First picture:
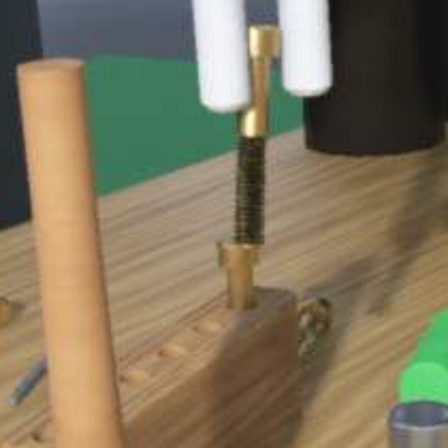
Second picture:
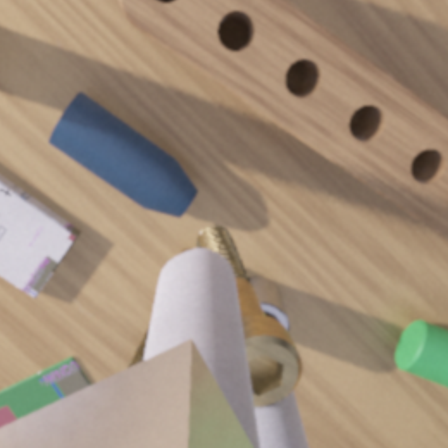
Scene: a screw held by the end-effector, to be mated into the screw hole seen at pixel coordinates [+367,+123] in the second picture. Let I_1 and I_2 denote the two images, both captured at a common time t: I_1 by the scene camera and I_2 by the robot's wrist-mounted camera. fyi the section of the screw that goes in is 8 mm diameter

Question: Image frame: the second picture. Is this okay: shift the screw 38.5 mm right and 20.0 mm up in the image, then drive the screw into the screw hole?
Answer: No. Swing the screw's tail end 8.1 deg left and 5.5 deg up in the image, pivoting on its tip. Then make that move, and guide it straight in.
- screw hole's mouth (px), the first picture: (173, 351)
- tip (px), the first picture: (248, 244)
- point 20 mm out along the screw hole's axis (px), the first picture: (168, 283)
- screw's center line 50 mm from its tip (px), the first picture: (254, 34)
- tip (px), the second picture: (214, 241)
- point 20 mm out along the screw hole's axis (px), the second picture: (385, 133)
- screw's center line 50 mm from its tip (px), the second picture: (258, 368)
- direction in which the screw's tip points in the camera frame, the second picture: [-0.11, -0.48, 0.87]
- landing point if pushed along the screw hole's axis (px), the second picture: (216, 200)
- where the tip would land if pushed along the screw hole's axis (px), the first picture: (257, 398)
